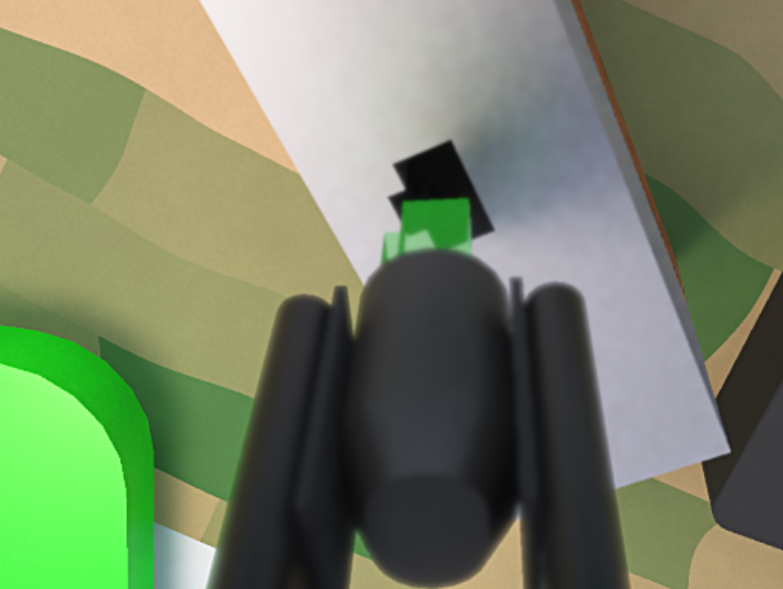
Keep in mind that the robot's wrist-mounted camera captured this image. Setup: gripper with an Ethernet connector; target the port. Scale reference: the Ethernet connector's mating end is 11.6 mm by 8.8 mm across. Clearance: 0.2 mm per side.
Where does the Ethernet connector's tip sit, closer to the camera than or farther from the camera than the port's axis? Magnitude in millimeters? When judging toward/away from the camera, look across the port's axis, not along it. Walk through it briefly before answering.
Tip at (439, 249), port at (444, 198)
Gap along the axis ≈ 10.1 mm
Pushed straight in, it lands at (441, 204)
Its miss has a component of 6.9 px farther from the camera
Scale that way ≈ 8.2 px/mm
Offset = 6.9 / 8.2 = 0.8 mm
Final answer: 0.8 mm farther
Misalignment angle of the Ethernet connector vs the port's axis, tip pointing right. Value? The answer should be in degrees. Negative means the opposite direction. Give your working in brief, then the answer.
Tip at (439, 249)
30 mm back along its center line: (432, 429)
If it were straight, that would be at (432, 429)
The difference has a component of 0.0 px right
At about 12.17 px/mm, that's 0.0 / 12.17 = 0.0 mm
Its back end leans asin(0.0 / 30) = 0° that way
Final answer: 0
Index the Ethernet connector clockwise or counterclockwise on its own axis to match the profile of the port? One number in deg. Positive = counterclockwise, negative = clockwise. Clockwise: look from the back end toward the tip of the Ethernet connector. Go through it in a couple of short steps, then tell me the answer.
Across its tip, its midline runs from (397, 252) to (482, 247)
Matched to the port, that would run from (401, 265) to (478, 234)
So it's rolled about 21° clockwise
Final answer: 21
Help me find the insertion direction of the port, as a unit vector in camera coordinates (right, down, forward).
[0.02, -0.60, 0.80]
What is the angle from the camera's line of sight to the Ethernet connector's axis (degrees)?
29
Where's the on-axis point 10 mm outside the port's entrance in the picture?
(443, 242)
